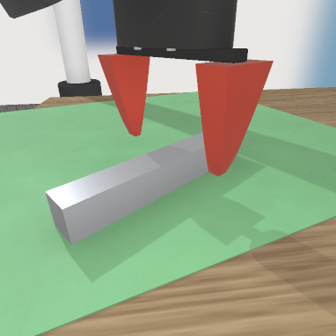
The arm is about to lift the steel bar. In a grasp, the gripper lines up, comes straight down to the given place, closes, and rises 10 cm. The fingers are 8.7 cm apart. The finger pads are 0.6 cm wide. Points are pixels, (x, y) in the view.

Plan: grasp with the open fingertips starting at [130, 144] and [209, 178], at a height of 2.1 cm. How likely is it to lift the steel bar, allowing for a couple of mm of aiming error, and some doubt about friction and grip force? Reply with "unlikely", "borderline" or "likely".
likely
